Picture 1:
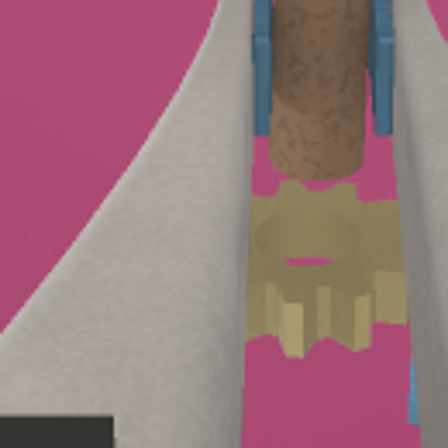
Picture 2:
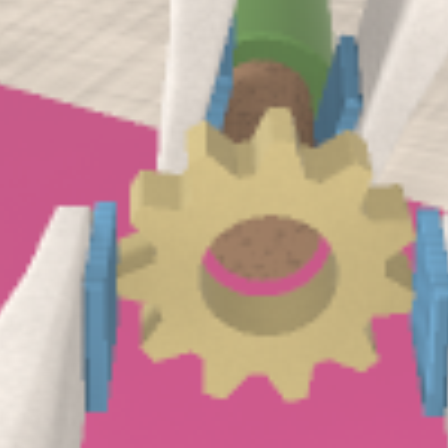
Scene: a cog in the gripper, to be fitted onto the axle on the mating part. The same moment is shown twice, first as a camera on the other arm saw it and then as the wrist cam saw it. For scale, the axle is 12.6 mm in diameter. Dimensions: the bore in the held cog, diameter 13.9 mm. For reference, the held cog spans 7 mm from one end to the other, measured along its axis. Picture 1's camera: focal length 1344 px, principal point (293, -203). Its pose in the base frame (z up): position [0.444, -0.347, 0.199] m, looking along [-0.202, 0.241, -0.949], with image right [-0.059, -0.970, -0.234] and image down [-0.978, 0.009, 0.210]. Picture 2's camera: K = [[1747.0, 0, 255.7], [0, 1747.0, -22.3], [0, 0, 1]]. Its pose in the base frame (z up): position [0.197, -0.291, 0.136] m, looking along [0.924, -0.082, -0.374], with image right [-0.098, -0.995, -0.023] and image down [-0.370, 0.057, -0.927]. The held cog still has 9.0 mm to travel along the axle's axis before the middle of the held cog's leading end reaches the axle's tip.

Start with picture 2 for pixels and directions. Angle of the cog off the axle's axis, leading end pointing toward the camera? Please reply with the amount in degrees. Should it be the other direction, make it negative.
0

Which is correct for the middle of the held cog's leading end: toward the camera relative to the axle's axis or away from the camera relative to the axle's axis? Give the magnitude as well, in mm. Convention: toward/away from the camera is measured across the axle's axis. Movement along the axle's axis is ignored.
Toward, 4.4 mm

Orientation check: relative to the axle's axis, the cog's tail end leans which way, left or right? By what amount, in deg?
Right, 3 deg

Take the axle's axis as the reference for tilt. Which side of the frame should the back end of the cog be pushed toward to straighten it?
Left

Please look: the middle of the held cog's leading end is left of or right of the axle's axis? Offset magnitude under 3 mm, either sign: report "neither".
neither
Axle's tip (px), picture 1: (316, 157)
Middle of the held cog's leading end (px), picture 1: (307, 236)
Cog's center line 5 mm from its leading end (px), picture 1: (307, 270)
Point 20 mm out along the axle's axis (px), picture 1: (311, 291)
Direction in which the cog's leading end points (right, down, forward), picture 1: [-0.01, -0.98, -0.22]
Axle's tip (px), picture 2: (263, 231)
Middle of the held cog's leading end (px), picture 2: (264, 239)
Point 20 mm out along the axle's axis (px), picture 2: (265, 336)
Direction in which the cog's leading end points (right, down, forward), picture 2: [-0.05, -0.38, 0.92]
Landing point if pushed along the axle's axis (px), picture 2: (264, 195)
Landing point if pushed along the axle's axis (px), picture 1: (309, 173)

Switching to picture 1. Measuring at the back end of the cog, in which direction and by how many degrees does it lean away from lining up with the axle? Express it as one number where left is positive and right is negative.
-3°
